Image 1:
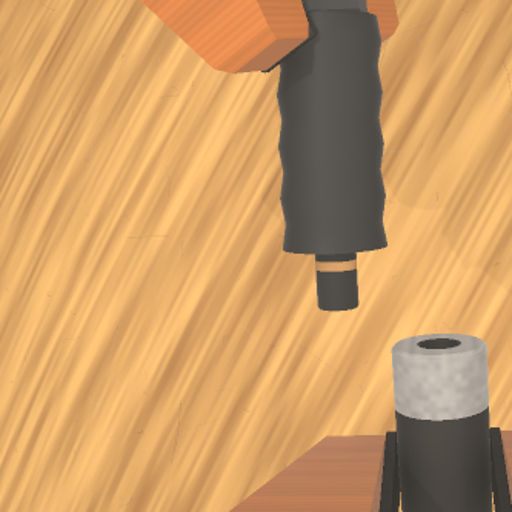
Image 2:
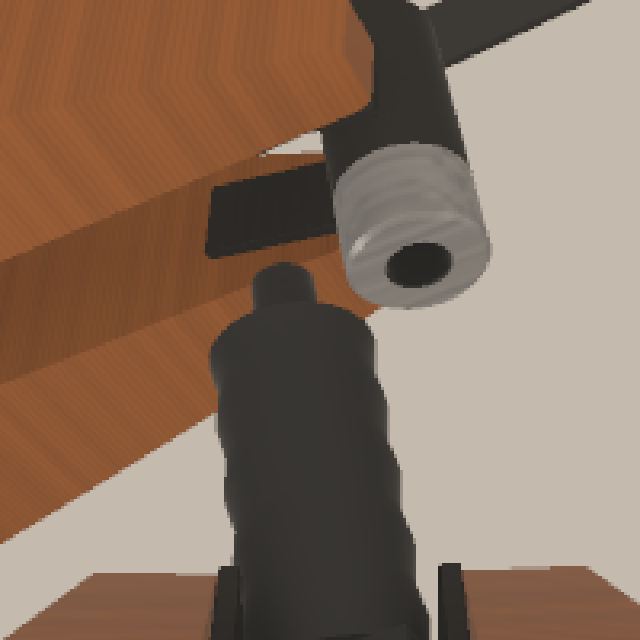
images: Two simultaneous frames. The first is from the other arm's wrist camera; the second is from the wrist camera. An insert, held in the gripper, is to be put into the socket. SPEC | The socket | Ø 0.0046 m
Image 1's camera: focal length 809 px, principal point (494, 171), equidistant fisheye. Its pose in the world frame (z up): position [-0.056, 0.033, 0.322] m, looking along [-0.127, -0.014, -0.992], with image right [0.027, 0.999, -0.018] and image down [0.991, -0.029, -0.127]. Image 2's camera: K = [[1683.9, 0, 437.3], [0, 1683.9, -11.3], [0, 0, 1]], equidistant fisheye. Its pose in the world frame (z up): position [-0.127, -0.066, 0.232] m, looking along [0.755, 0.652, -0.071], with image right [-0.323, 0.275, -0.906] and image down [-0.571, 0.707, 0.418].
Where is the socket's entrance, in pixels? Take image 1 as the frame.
(439, 343)
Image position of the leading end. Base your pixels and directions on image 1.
(338, 307)
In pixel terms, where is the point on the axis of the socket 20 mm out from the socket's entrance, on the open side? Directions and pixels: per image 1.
(432, 161)
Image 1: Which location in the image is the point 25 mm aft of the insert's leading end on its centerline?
(329, 58)
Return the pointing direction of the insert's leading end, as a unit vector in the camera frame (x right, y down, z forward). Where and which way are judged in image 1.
[0.03, 1.00, 0.03]
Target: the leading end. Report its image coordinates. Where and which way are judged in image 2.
(282, 282)
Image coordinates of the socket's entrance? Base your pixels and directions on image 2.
(419, 265)
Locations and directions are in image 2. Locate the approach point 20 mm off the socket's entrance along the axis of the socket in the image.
(471, 498)
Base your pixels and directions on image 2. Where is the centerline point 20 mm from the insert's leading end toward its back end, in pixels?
(321, 540)
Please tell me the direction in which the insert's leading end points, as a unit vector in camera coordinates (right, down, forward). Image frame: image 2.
[-0.17, -0.63, 0.76]
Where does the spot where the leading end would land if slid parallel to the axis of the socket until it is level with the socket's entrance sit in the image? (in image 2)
(272, 218)
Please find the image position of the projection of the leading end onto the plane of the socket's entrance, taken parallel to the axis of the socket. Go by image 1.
(341, 362)
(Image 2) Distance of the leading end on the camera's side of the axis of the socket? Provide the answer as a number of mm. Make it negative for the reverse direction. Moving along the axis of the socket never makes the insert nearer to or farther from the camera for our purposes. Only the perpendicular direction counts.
7.6
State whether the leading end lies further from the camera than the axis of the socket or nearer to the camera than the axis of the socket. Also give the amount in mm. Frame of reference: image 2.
nearer, 7.6 mm
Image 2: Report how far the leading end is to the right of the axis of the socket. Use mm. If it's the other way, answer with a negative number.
-9.4
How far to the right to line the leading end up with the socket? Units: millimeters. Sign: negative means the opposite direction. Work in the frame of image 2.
9.4
